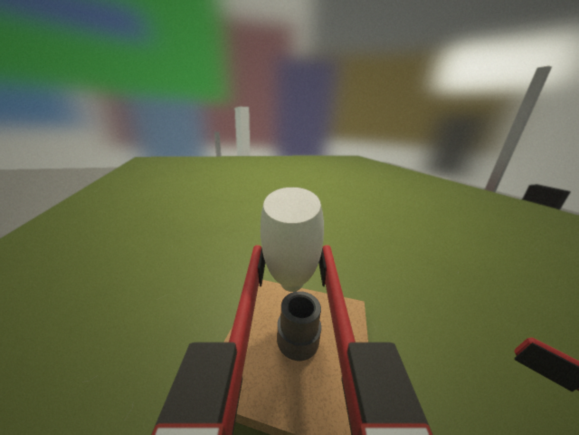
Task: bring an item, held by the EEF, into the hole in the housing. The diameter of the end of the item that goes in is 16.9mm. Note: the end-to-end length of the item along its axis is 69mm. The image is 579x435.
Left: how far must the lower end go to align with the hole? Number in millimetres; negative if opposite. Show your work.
Lower end at (292, 281), hole at (301, 305)
Gap along the axis ≈ 9.7 mm
Pushed straight in, it lands at (291, 291)
Its miss has a component of 10.8 px left
Scale that way ≈ 1.46 px/mm
Offset = 10.8 / 1.46 = 7.4 mm
Answer: -7.4
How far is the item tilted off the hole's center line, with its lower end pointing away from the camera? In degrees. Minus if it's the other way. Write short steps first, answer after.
If it were straight, the item would be seen about 48° from end-on
It's seen about 31° from end-on
Its back end leans 48 - 31 = 17° closer to the camera, so its lower end points farther from the camera
Answer: 17
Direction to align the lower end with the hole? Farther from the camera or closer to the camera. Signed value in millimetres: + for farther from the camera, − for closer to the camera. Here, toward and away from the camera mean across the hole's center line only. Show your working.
Lower end at (292, 281), hole at (301, 305)
Gap along the axis ≈ 9.7 mm
Pushed straight in, it lands at (291, 291)
Its miss has a component of 12.9 px farther from the camera
Scale that way ≈ 1.13 px/mm
Offset = 12.9 / 1.13 = 11.4 mm
Answer: -11.4
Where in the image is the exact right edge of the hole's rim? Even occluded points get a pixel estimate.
(314, 307)
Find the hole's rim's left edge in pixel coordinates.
(288, 304)
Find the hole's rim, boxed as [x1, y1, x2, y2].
[288, 295, 314, 316]
